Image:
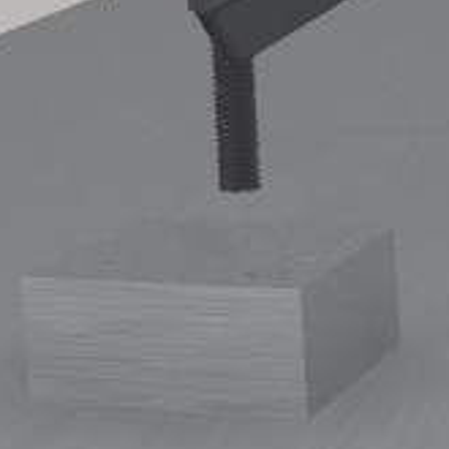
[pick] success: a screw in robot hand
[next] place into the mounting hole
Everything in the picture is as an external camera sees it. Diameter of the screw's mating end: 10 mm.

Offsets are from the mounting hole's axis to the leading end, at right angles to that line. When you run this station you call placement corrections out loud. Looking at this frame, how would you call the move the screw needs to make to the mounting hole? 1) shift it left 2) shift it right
2
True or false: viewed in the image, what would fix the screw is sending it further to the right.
True
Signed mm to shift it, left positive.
-5.3 mm
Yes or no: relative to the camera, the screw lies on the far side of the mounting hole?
No
